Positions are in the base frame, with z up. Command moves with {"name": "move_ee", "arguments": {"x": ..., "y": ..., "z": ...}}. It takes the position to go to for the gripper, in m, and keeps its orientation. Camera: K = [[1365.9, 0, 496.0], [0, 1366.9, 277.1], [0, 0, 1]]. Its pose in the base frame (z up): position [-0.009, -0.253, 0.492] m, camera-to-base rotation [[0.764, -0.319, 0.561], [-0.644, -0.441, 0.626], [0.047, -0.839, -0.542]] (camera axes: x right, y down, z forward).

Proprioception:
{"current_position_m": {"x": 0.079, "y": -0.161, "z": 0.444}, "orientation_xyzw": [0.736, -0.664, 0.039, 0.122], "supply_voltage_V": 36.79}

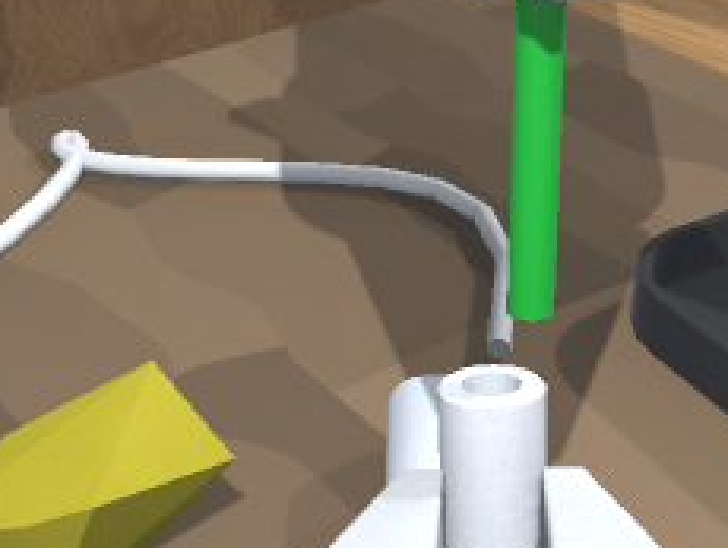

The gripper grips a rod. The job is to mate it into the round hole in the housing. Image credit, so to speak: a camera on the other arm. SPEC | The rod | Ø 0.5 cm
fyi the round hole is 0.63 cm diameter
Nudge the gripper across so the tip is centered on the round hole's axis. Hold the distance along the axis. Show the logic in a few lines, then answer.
Now at {"x": 0.079, "y": -0.161, "z": 0.444}
Move by {"x": -0.006, "y": 0.000, "z": 0.001}
x: 0.079 - 0.006 = 0.073
y: -0.161 + 0.000 = -0.161
z: 0.444 + 0.001 = 0.445
So: {"name": "move_ee", "arguments": {"x": 0.073, "y": -0.161, "z": 0.445}}
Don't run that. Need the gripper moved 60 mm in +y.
{"name": "move_ee", "arguments": {"x": 0.079, "y": -0.101, "z": 0.444}}
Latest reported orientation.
[0.736, -0.664, 0.039, 0.122]
